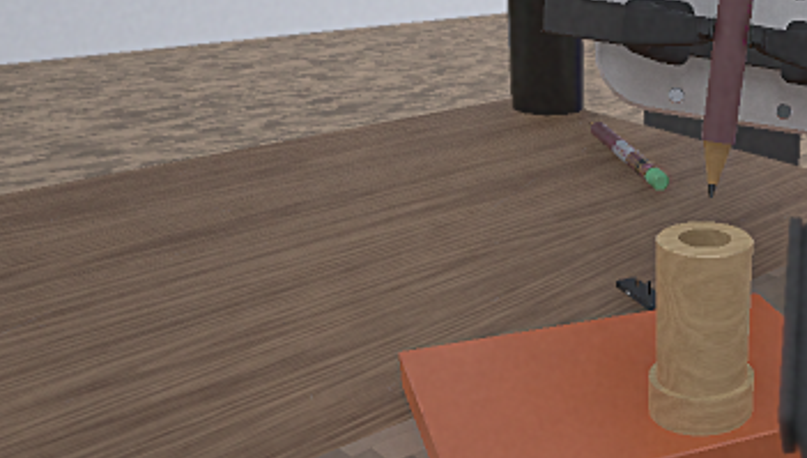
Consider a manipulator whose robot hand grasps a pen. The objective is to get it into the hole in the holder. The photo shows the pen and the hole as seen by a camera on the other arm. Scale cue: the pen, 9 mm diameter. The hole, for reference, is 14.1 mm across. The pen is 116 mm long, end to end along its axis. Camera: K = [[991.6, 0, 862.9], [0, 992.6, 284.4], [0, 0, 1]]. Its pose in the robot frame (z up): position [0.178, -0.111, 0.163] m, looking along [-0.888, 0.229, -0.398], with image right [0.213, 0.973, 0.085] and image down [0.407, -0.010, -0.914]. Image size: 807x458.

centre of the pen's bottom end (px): (710, 197)
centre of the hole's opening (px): (705, 238)
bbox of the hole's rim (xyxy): [678, 228, 731, 247]
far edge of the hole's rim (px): (705, 228)
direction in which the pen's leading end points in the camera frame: [-0.15, 0.97, 0.17]
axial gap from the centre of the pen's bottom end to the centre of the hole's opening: 9 mm
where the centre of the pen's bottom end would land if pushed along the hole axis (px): (709, 230)
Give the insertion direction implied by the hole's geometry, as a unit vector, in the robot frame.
[0.00, 0.00, -1.00]
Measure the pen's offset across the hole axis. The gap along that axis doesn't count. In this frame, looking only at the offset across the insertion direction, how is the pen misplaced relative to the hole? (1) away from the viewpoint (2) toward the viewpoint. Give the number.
1
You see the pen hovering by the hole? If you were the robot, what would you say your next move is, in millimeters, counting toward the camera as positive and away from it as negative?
+6 mm
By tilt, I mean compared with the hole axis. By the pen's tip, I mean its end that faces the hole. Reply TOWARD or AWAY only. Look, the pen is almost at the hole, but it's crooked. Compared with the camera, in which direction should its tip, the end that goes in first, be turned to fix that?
AWAY
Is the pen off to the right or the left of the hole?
It's off to the right.
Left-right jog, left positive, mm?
1 mm
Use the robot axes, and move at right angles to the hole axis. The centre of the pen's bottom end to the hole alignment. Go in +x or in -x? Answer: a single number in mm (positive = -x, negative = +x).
-6
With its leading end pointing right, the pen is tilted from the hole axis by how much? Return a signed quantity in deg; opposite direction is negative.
-6
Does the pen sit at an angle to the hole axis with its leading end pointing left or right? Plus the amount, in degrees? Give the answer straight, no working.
6 degrees left
